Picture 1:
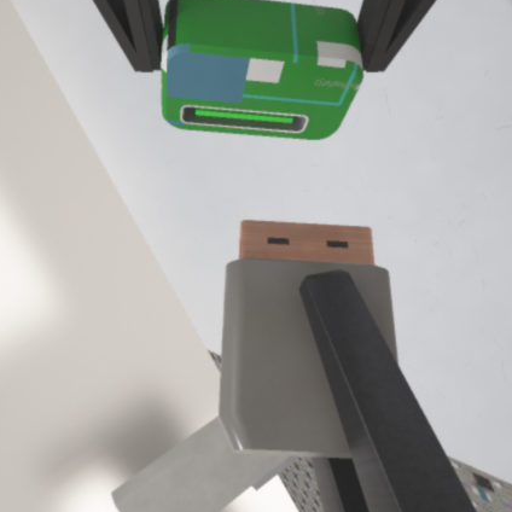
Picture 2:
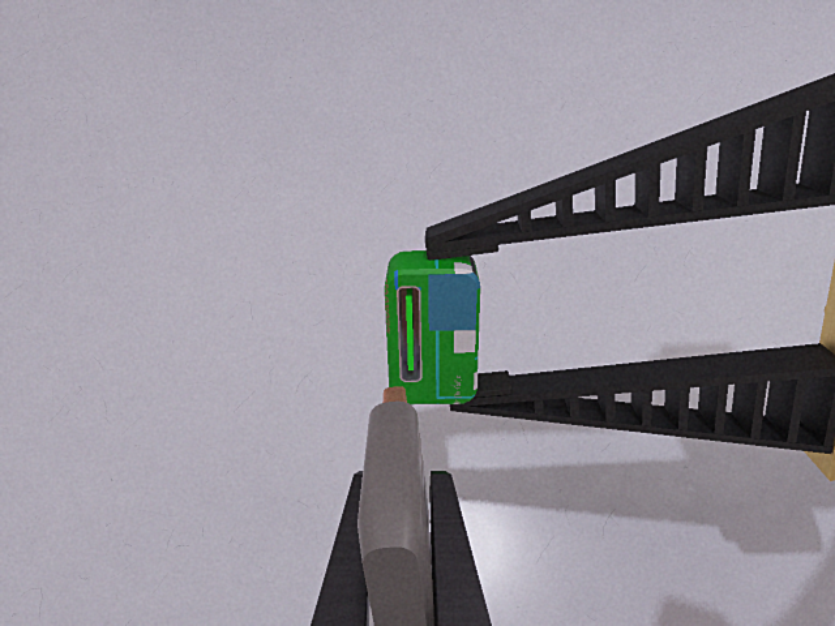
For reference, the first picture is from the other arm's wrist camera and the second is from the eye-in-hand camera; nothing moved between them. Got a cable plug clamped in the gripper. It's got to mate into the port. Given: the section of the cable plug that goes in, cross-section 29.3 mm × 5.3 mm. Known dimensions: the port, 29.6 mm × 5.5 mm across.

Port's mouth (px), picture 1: (244, 119)
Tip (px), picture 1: (305, 228)
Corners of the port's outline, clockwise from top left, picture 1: (183, 106), (307, 116), (301, 131), (182, 121)
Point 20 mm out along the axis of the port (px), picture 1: (245, 191)
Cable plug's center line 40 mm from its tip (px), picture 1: (309, 409)
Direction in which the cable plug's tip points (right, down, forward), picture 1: [0.04, -0.91, 0.41]
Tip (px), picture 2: (400, 437)
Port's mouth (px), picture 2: (409, 336)
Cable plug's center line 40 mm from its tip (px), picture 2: (398, 571)
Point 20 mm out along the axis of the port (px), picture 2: (407, 373)
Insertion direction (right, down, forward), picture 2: [0.01, -0.43, 0.90]
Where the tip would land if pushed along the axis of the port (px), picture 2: (404, 377)
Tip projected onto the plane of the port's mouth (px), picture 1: (298, 129)
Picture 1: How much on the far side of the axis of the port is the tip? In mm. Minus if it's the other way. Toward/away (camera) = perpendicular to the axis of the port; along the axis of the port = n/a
5.0
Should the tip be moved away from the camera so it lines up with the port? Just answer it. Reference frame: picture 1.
No
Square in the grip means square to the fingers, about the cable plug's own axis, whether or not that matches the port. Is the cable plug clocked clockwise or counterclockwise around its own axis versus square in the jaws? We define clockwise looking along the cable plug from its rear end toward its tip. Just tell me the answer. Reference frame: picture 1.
Counterclockwise
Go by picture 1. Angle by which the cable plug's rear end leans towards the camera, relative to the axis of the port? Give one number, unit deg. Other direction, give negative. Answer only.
2
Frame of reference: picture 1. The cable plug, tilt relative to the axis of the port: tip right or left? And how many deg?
Right, 2 degrees
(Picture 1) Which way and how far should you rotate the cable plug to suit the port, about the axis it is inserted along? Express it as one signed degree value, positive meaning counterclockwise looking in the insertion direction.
-5°
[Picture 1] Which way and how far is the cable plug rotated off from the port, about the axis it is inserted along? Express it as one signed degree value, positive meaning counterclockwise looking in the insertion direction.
+5°
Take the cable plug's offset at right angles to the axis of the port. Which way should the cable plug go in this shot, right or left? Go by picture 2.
It should go right.
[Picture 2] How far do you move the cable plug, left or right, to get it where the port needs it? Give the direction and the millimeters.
0.8 mm right
